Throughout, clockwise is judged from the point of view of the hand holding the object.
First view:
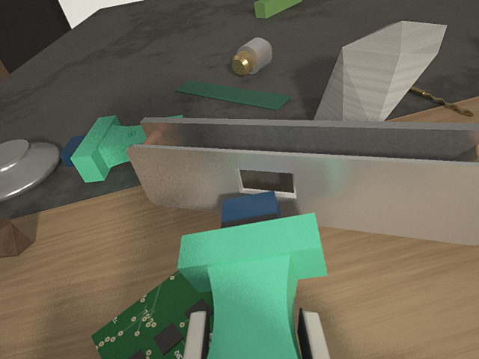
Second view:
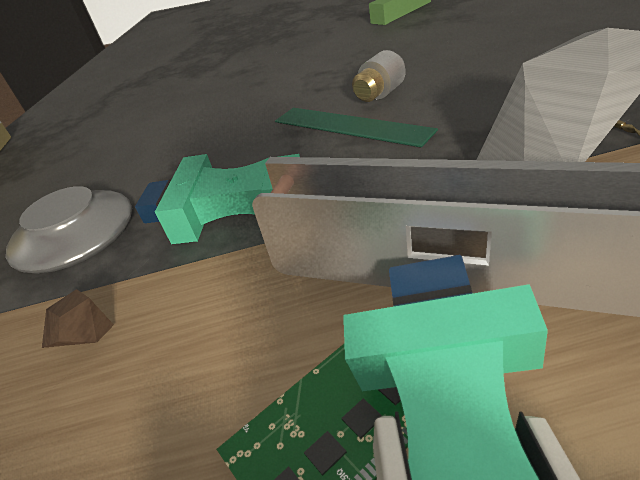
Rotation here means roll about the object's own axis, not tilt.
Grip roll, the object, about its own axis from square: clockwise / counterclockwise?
Counterclockwise
